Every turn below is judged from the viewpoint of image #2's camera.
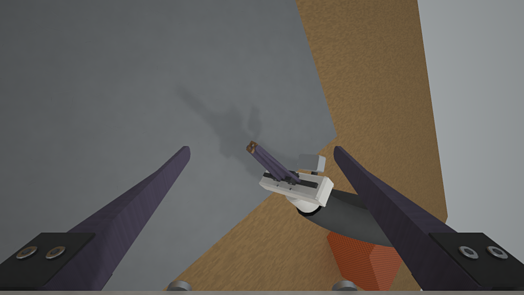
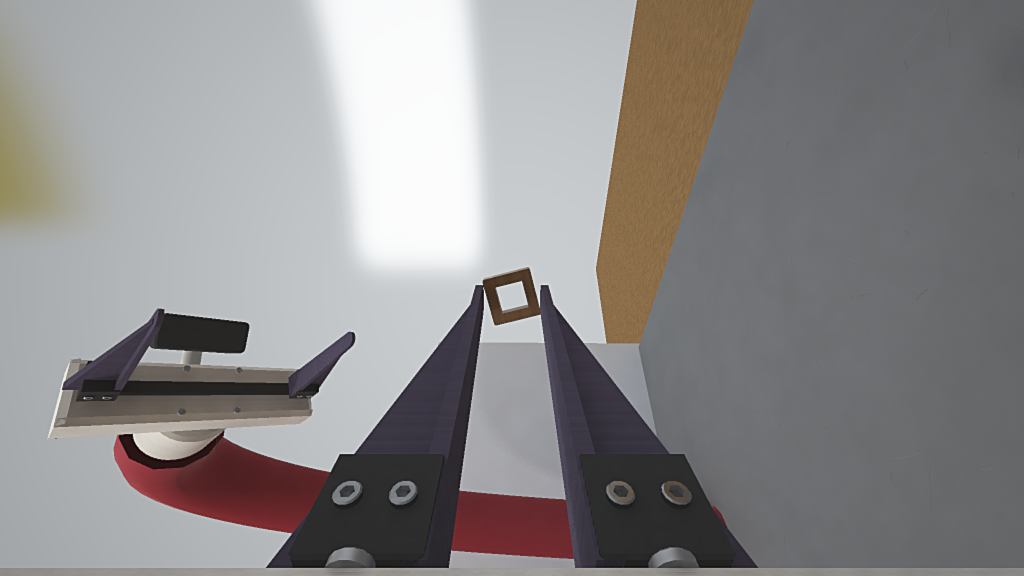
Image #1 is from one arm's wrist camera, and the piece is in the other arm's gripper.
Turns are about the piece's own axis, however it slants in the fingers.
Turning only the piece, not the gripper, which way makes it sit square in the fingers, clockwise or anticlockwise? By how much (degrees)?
14.5° clockwise
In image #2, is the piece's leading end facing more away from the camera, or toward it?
away
